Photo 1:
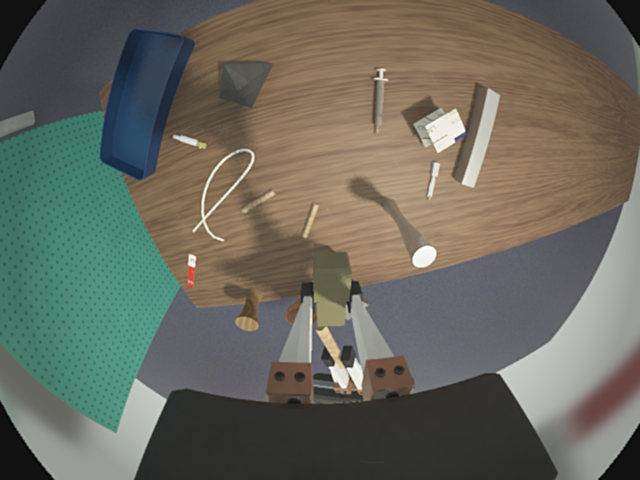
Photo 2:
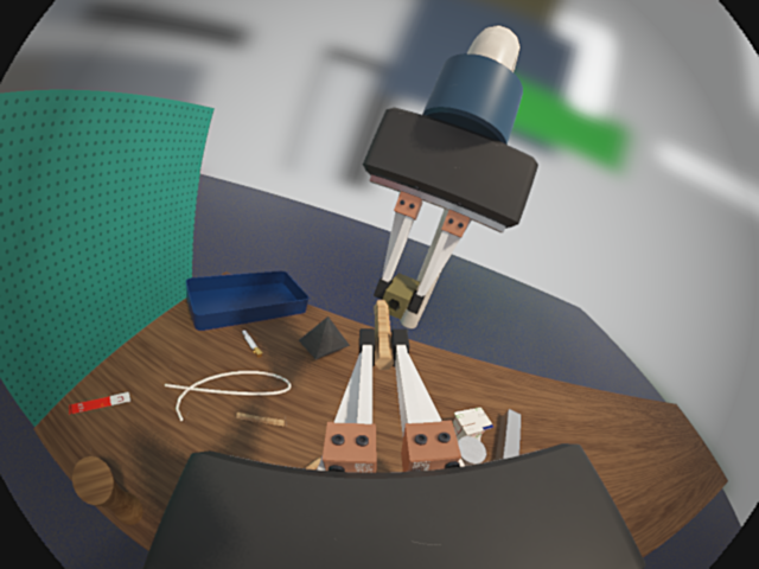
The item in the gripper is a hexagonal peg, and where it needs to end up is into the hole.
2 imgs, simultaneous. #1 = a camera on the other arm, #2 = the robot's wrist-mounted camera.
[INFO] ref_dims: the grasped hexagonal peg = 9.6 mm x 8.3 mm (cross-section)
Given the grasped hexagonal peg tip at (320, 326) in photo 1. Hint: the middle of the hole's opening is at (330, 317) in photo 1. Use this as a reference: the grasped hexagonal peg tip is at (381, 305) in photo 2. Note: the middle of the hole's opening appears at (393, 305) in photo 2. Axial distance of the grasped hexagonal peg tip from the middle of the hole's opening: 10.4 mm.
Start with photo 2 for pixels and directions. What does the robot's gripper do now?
Swing the hexagonal peg's tail end 17° to the left and 6° toward the top of the picture, pivoting on its tip. Roll it 17° clockwise, as seen from its tail end. Shift the hexagonal peg 6.9 mm to the right and 2.8 mm toward the bottom of the picture. Then slide it straight in.
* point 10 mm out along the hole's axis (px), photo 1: (330, 325)
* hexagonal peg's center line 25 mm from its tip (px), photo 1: (330, 343)
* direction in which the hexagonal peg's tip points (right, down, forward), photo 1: [-0.31, -0.83, -0.46]
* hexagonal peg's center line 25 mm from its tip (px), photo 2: (382, 323)
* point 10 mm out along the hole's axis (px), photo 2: (390, 310)
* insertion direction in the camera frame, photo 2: [0.25, -0.25, 0.93]
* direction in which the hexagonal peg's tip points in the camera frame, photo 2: [-0.05, -0.36, 0.93]
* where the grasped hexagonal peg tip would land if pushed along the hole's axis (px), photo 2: (384, 301)
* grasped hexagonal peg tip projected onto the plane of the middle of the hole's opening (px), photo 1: (320, 317)
